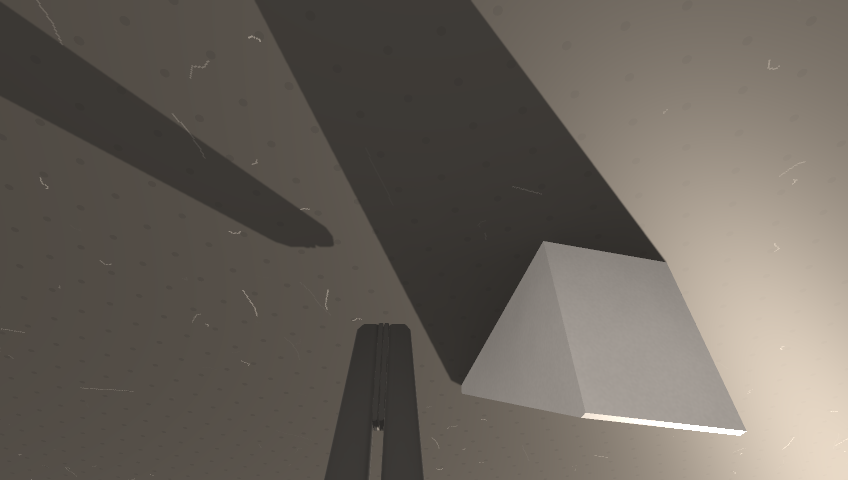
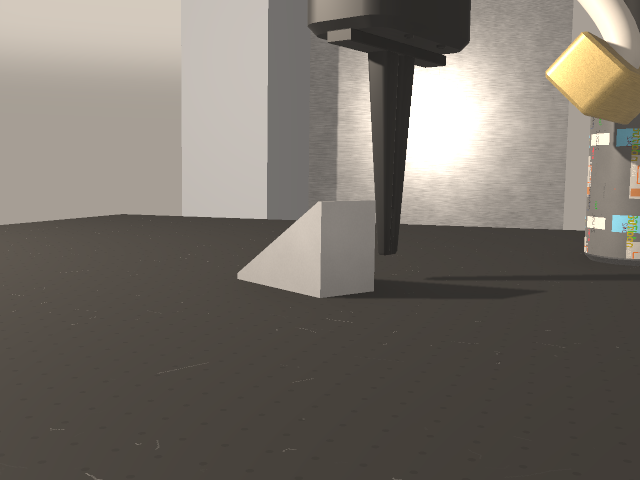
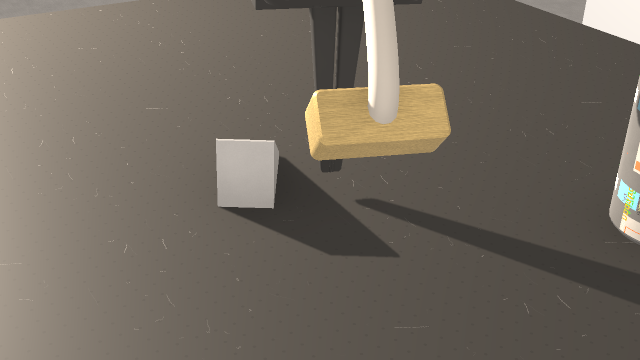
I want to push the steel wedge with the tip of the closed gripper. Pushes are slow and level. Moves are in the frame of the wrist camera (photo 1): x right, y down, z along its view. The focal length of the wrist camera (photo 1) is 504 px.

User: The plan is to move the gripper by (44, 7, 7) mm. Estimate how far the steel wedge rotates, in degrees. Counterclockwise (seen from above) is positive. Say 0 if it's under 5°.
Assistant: 0

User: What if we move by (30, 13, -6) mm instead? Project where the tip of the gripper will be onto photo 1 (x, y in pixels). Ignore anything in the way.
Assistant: (508, 387)

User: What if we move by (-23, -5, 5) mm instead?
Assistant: (296, 306)
